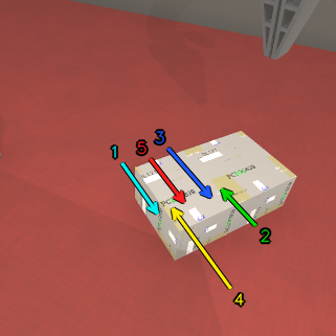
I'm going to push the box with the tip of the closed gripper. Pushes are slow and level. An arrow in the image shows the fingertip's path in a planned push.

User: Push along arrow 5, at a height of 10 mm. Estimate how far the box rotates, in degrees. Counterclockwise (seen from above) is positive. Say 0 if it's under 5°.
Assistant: 29
